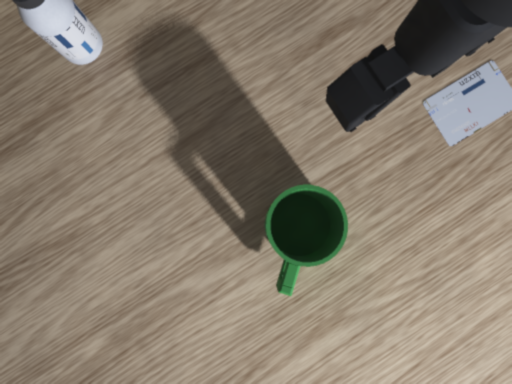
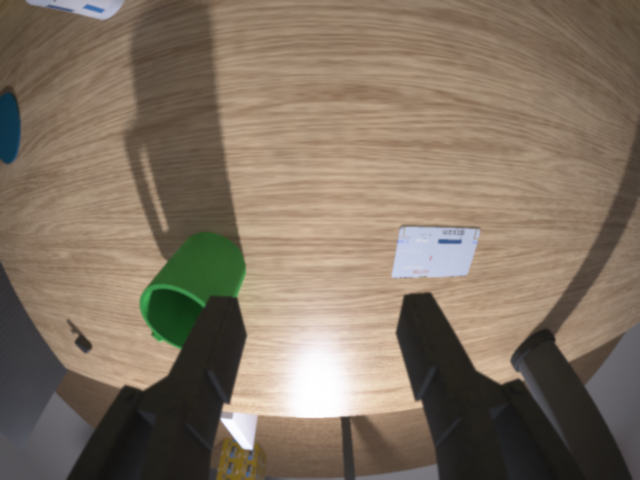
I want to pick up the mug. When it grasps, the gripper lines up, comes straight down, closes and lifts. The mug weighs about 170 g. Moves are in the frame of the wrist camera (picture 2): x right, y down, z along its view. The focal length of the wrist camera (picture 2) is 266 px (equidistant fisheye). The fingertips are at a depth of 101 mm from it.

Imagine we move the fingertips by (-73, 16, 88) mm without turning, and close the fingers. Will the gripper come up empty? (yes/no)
no

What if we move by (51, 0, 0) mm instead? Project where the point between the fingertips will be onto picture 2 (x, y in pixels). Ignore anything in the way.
(442, 312)

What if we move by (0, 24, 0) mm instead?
(321, 371)

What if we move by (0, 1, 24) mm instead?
(320, 305)

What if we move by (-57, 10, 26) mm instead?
(211, 317)

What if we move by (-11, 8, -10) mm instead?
(292, 344)

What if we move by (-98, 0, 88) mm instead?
(193, 279)

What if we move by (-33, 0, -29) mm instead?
(212, 339)

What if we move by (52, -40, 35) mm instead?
(418, 221)
